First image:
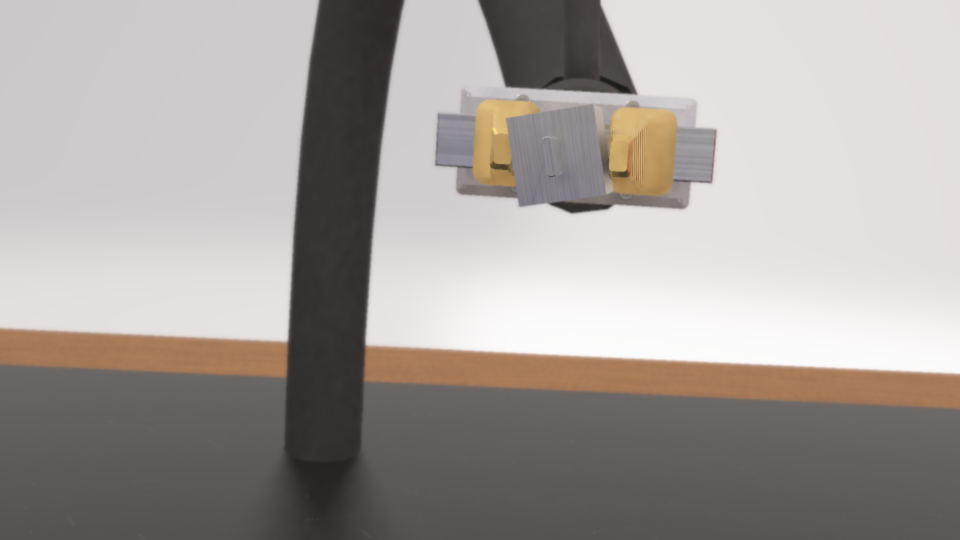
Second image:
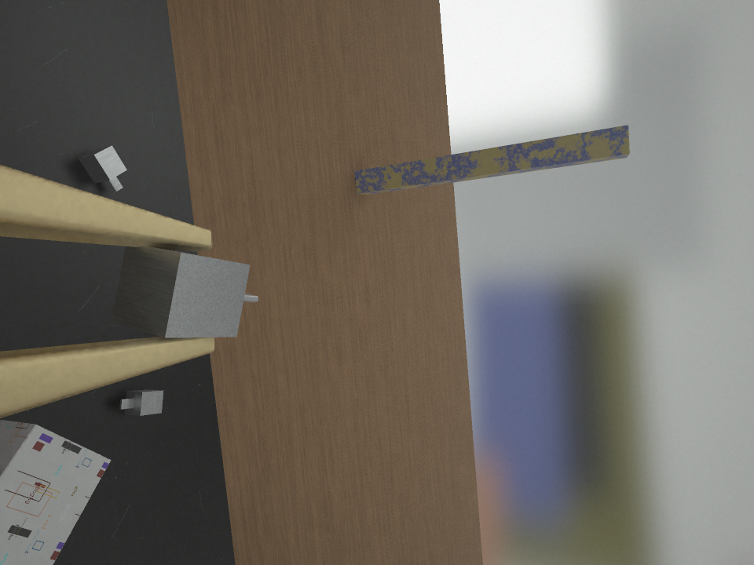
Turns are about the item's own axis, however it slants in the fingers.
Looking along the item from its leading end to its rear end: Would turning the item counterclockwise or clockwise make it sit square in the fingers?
Clockwise
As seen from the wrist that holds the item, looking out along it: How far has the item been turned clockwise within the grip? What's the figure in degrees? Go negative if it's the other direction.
+12.1
